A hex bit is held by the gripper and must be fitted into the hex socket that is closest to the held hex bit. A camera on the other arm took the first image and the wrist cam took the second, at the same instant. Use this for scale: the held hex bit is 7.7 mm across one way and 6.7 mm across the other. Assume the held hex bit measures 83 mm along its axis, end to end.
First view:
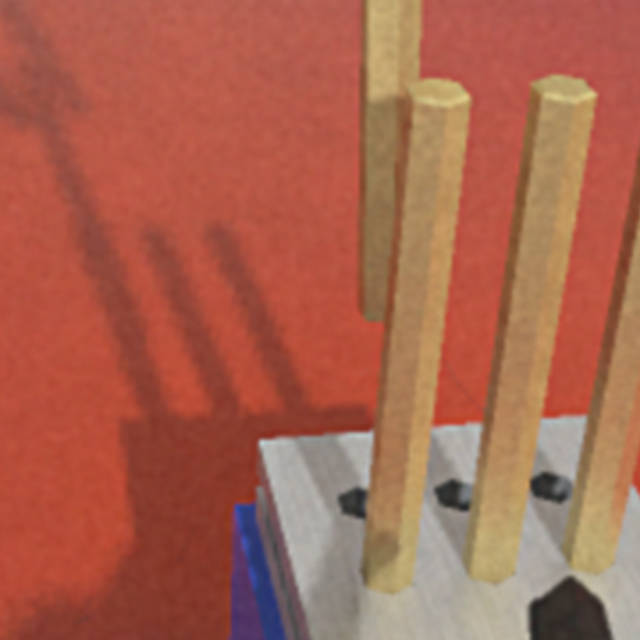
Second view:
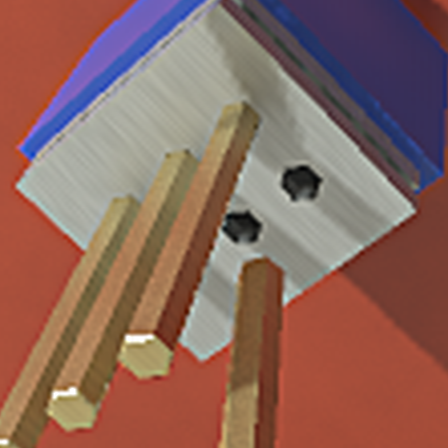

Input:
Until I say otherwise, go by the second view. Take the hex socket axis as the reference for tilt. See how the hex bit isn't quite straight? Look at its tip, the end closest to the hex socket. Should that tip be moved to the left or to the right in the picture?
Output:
Right
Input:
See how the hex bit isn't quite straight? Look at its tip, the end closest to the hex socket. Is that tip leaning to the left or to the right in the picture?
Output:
Left
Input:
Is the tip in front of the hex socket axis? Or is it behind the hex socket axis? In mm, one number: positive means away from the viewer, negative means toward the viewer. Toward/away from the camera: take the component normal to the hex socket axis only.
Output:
-1.6
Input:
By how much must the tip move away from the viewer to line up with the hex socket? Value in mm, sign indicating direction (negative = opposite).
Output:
+1.6
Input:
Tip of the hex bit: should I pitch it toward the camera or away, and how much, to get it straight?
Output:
Away, 3°
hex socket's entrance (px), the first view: (361, 503)
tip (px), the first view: (384, 314)
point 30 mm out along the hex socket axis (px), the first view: (377, 335)
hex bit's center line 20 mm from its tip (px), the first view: (387, 172)
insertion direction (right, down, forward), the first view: [-0.06, 0.83, 0.56]
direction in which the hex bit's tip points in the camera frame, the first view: [0.00, 0.89, 0.45]
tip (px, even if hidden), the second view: (261, 273)
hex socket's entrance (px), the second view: (300, 183)
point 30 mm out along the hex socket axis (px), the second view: (277, 269)
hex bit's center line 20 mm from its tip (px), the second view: (254, 355)
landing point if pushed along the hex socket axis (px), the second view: (290, 172)
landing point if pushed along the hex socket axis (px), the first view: (365, 515)
